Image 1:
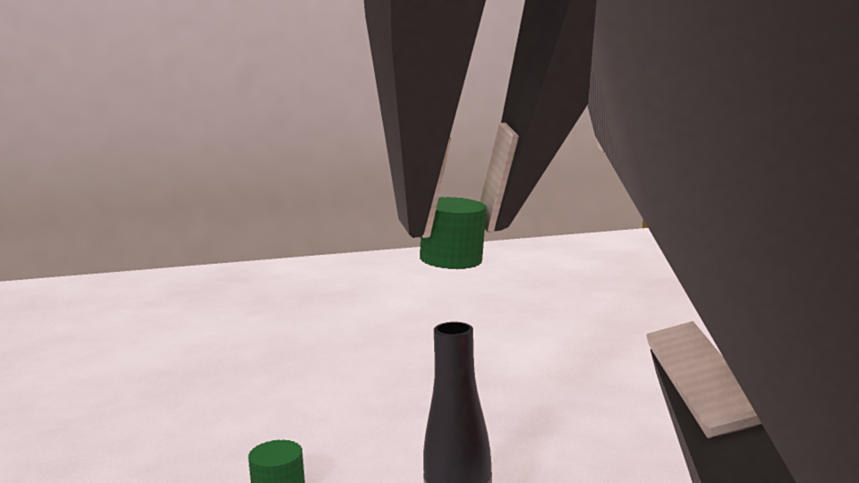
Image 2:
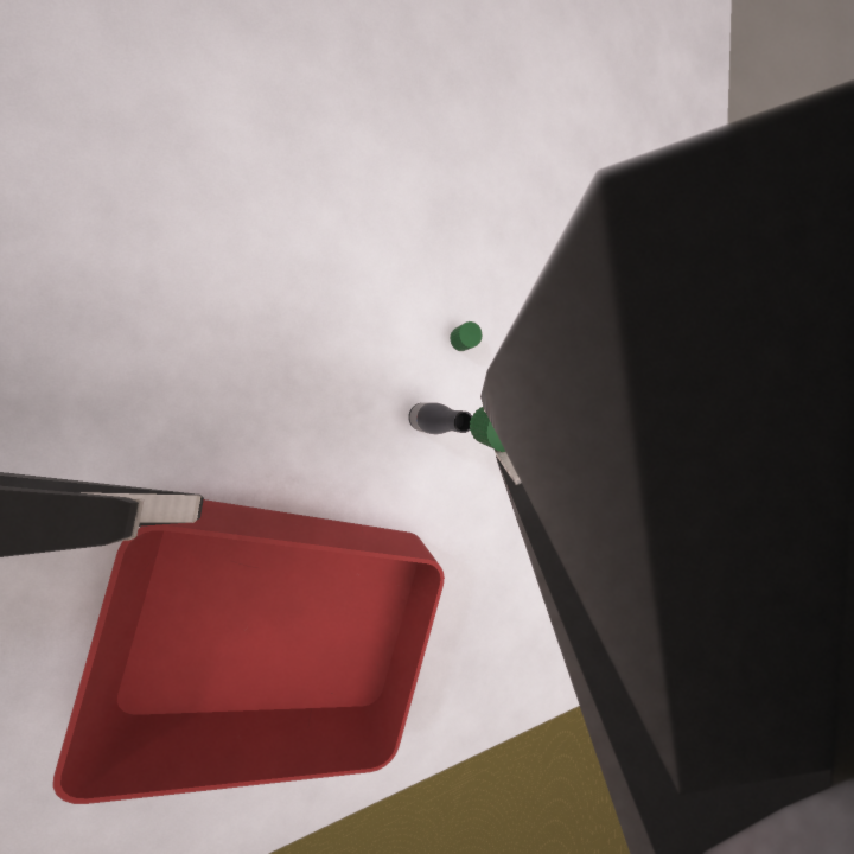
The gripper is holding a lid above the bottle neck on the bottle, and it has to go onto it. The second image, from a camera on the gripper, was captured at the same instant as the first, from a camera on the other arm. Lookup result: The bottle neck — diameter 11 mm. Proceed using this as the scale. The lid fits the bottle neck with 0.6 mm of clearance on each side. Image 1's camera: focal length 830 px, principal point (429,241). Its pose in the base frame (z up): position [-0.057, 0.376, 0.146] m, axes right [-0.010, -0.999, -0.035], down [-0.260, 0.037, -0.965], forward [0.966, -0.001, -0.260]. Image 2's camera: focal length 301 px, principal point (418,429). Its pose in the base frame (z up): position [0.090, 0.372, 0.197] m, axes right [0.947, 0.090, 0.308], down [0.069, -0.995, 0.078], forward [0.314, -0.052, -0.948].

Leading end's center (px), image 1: (450,259)
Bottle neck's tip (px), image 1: (453,328)
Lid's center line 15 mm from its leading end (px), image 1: (454,205)
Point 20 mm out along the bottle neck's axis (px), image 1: (451,258)
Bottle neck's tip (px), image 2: (463,422)
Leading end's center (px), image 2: (487,424)
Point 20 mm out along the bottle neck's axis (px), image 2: (485,424)
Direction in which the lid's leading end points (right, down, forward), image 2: [-0.27, -0.16, 0.95]
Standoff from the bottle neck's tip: 19.3 mm
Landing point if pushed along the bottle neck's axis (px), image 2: (467,422)
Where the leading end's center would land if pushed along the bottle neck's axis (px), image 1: (452,326)
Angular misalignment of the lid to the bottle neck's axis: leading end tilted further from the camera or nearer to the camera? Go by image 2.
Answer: Further
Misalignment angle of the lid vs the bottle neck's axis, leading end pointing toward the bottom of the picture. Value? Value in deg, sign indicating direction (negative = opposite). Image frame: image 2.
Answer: -5
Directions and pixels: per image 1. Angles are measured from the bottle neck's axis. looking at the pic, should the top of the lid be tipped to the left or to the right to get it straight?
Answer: left
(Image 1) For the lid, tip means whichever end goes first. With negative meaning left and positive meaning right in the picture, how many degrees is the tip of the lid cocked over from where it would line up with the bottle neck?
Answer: -5°
